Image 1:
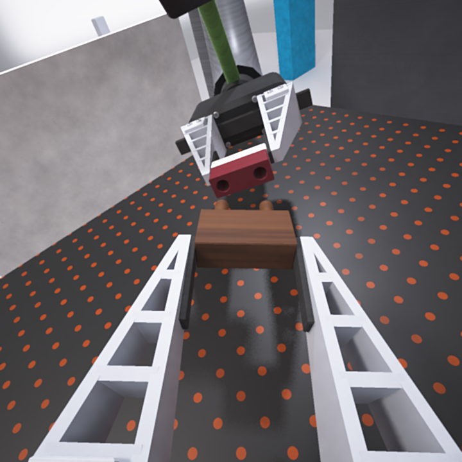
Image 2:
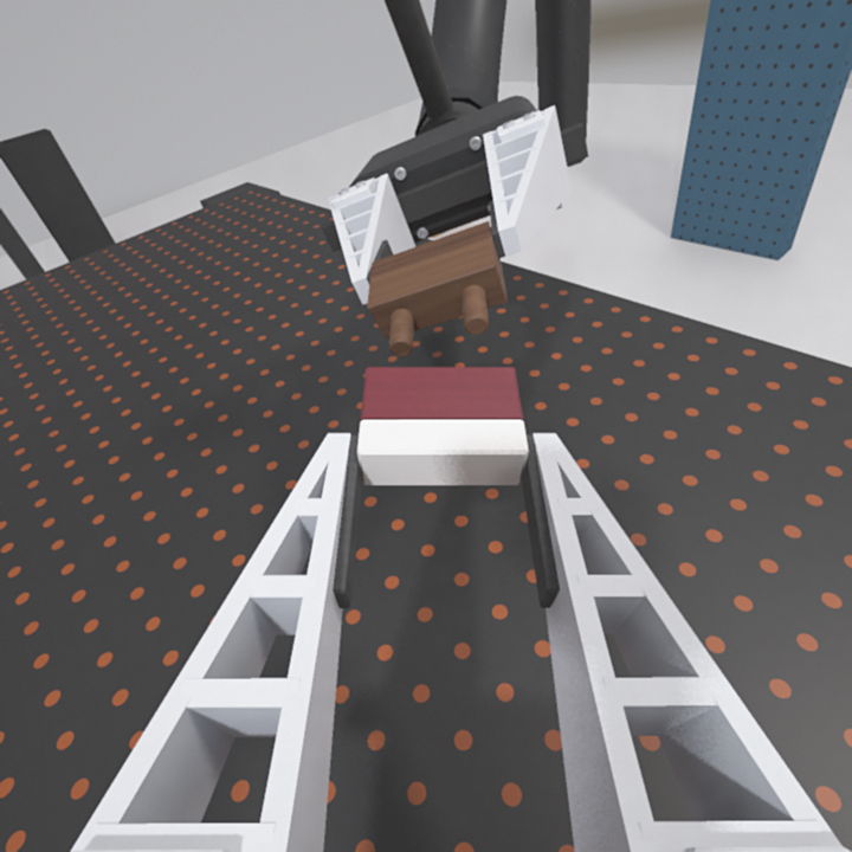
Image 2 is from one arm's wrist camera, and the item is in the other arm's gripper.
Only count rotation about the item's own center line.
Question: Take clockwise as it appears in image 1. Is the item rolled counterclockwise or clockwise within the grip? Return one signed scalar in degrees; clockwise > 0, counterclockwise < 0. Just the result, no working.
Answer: 0
